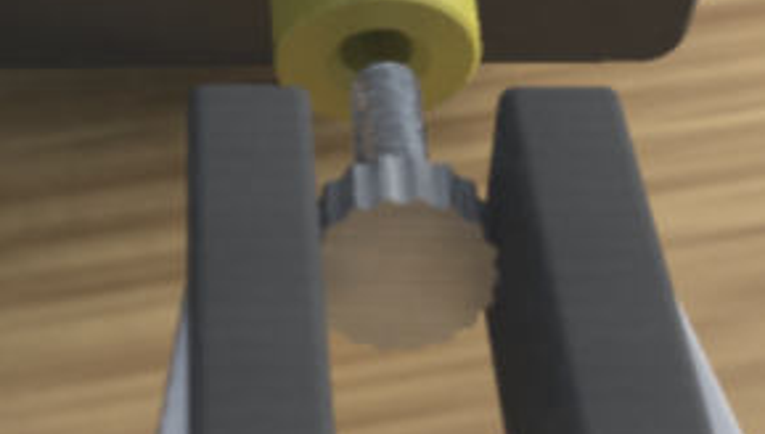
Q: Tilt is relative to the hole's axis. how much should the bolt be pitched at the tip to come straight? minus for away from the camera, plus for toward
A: +19°
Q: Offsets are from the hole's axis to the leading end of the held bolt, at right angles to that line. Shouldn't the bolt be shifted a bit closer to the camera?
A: Yes
